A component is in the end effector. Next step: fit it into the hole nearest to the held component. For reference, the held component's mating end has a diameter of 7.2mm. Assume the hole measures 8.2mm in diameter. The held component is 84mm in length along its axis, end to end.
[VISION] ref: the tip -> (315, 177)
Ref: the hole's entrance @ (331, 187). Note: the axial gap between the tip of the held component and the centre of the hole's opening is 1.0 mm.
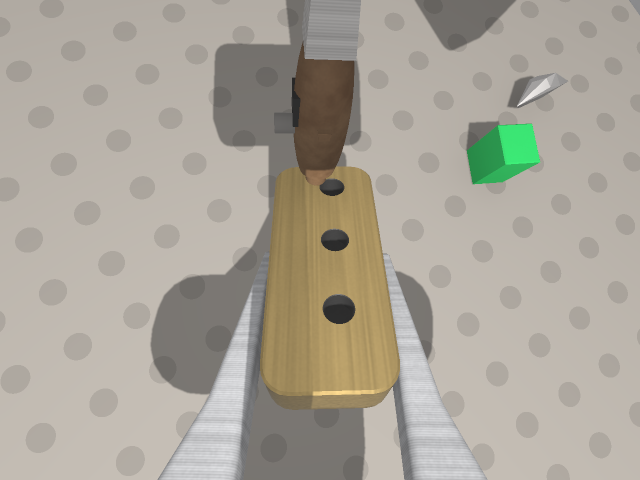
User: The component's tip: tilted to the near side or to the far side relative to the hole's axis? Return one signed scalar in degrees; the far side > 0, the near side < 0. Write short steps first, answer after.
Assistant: If it were straight, the component would be seen about 47° from end-on
It's seen about 42° from end-on
Its tail end leans 47 - 42 = 5° to the near side, so its tip points to the far side
Answer: 5
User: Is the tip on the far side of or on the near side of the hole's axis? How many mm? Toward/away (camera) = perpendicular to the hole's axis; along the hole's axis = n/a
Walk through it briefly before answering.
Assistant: Tip at (315, 177), hole at (331, 187)
Gap along the axis ≈ 1.0 mm
Pushed straight in, it lands at (315, 180)
Its miss has a component of 6.6 px to the far side
Scale that way ≈ 1.99 px/mm
Offset = 6.6 / 1.99 = 3.3 mm
Answer: far side, 3.3 mm
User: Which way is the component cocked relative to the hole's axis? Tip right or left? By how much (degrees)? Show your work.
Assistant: Tip at (315, 177)
50 mm back along its center line: (329, 28)
If it were straight, that would be at (313, 17)
The difference has a component of 16.2 px right
At about 4.37 px/mm, that's 16.2 / 4.37 = 3.7 mm
Its tail end leans asin(3.7 / 50) = 4° that way, so its tip points left
Answer: left, 4°
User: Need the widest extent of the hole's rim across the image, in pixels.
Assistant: 24 px
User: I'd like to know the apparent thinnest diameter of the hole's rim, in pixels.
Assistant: 17 px
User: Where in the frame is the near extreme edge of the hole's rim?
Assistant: (332, 195)
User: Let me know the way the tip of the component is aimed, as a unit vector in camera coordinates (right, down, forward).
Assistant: [-0.08, 0.53, 0.85]
